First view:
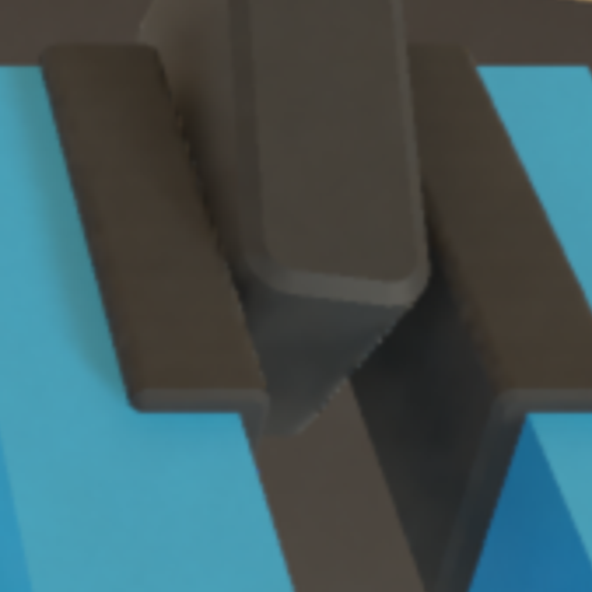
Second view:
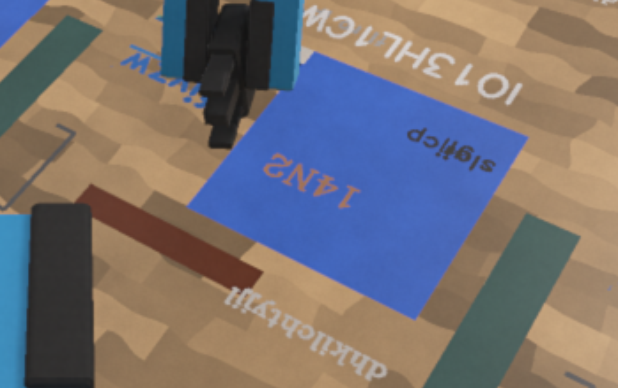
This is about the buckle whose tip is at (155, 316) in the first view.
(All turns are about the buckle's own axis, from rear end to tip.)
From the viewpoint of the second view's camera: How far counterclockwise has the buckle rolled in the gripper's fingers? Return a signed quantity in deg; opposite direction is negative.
7

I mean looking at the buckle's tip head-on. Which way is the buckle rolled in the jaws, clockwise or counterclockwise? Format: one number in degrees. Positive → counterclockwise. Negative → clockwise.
7

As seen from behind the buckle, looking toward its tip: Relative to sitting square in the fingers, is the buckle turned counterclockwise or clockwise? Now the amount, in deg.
clockwise, 7°
